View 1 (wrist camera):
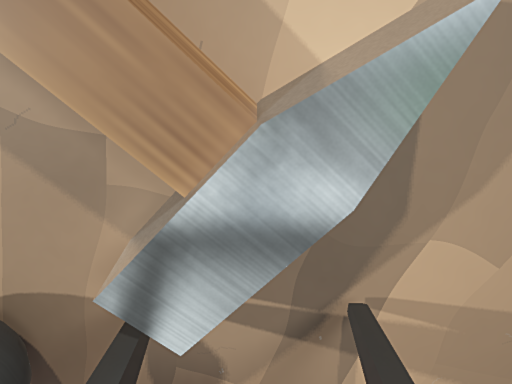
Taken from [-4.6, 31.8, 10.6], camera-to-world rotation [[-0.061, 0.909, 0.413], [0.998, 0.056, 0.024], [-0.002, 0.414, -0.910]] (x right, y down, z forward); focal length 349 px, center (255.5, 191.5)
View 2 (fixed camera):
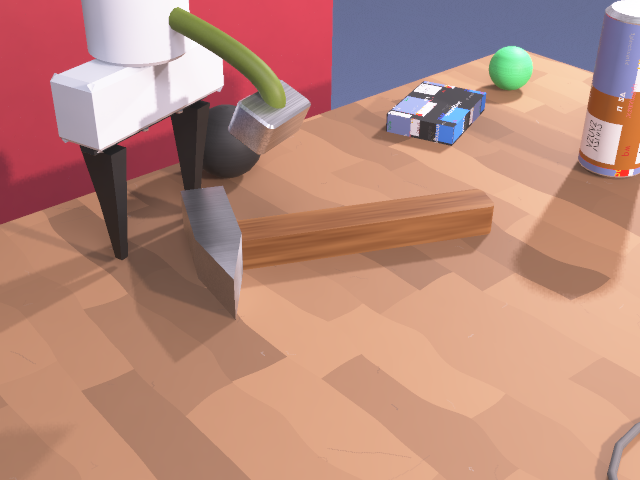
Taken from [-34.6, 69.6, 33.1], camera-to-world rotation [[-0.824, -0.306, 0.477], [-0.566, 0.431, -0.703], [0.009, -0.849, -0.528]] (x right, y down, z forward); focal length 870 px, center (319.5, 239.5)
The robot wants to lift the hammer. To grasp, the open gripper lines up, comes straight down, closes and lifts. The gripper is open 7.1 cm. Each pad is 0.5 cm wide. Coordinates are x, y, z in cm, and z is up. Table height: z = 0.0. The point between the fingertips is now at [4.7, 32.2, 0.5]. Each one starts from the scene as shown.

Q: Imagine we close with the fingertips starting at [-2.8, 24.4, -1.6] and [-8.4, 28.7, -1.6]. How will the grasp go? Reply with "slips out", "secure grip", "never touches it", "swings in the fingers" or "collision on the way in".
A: collision on the way in

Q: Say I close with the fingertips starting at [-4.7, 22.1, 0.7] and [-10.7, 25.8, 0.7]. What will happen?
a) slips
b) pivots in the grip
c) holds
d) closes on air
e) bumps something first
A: b
